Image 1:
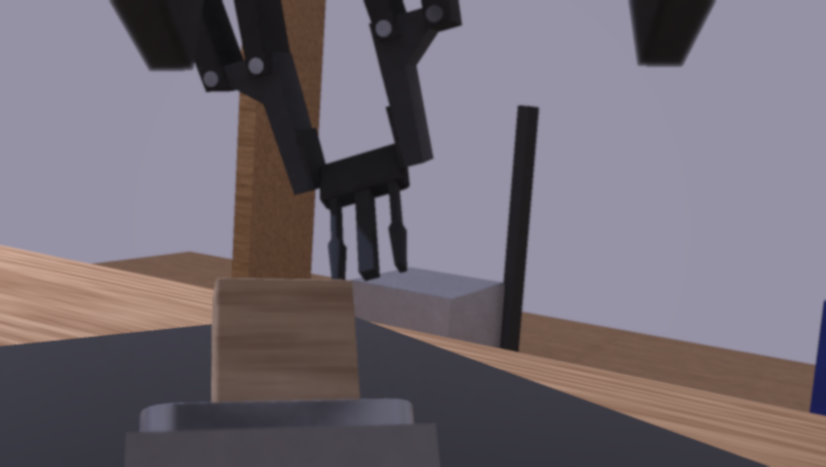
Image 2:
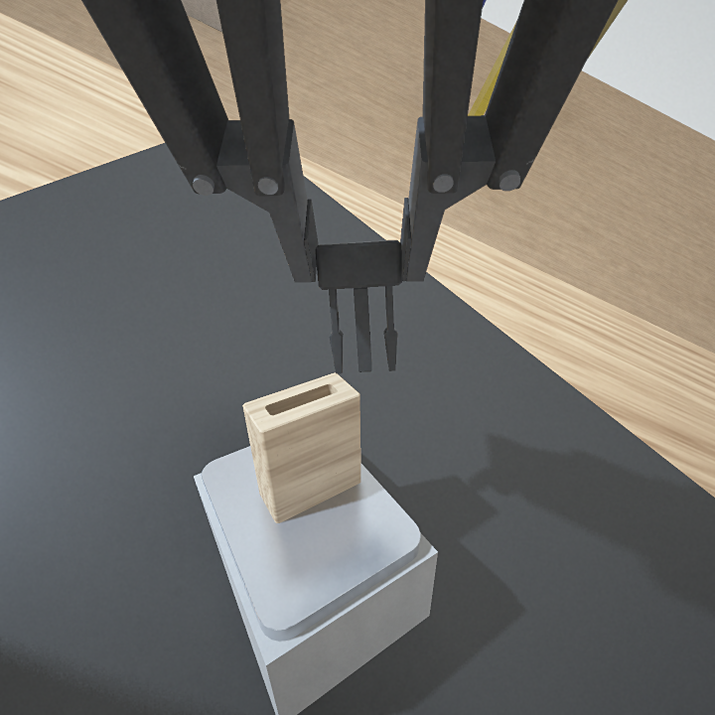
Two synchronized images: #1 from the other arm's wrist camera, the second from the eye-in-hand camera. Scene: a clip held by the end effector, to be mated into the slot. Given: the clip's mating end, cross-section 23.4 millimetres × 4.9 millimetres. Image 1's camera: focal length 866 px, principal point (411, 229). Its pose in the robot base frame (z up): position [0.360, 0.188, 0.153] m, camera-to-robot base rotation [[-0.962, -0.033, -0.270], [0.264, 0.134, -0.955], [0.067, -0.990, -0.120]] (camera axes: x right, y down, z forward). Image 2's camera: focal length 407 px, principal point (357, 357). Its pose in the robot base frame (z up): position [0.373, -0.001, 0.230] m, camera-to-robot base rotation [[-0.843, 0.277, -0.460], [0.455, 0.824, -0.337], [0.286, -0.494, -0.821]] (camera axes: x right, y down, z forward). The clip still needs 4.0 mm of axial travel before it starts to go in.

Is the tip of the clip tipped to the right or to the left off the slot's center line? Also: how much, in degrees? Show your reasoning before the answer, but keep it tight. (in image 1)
Tip at (369, 276)
30 mm back along its center line: (364, 193)
If it were straight, that would be at (362, 182)
The difference has a component of 2.6 px to the right
At about 3.37 px/mm, that's 2.6 / 3.37 = 0.8 mm
Its back end leans asin(0.8 / 30) = 2° that way, so its tip points to the left
=> Left, 2°

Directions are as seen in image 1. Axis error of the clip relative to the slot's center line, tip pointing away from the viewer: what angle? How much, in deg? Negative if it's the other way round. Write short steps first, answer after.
Tip at (369, 276)
30 mm back along its center line: (364, 193)
If it were straight, that would be at (362, 182)
The difference has a component of 9.7 px away from the viewer
At about 1.61 px/mm, that's 9.7 / 1.61 = 6.0 mm
Its back end leans asin(6.0 / 30) = 12° that way, so its tip points toward the viewer
=> -12

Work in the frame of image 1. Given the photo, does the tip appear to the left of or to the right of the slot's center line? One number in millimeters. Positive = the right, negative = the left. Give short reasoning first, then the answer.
Tip at (369, 276), slot at (281, 290)
Gap along the axis ≈ 4.0 mm
Pushed straight in, it lands at (370, 289)
Its miss has a component of 88.6 px to the right
Scale that way ≈ 3.67 px/mm
Offset = 88.6 / 3.67 = 24.1 mm
=> 24.1

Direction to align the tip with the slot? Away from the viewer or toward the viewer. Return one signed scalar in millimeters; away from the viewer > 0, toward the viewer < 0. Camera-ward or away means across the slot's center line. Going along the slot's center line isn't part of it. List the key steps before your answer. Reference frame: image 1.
Image 1: tip at (369, 276), slot at (281, 290)
Image 2: tip at (365, 369), slot at (302, 398)
Let g be the gap along the axis, d the offset away from image 1's camera, and s the offset to the right in image 1
s ≈ 24.2 mm
In image 1 it looks 3.2 mm out along the axis: 0.93 g - 0.37 d + 0.02 s = 3.2
In image 2 it looks 7.7 mm out along the axis: 0.82 g + 0.56 d + 0.11 s = 7.7
Solving: g = 4.1 mm, d = 3.0 mm
=> -3.0

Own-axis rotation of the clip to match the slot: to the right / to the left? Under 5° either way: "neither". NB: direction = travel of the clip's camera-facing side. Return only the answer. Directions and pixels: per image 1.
Right

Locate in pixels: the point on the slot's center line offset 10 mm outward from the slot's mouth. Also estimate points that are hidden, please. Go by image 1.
(280, 257)

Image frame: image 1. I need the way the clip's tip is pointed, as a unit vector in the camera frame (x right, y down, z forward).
[0.08, 0.79, -0.60]

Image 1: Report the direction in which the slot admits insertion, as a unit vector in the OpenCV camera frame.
[0.09, 0.90, -0.43]

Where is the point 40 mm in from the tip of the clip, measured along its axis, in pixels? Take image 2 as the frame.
(358, 254)

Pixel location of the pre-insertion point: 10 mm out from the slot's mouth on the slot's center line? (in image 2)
(299, 373)

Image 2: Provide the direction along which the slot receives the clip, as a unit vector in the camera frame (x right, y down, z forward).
[0.01, 0.87, 0.50]

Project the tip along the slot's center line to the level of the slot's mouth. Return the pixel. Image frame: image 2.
(365, 379)

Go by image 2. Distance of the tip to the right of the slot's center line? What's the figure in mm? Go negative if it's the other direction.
22.2

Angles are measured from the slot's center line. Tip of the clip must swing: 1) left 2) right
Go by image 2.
1

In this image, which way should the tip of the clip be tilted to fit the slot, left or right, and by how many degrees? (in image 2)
Left, 2 degrees
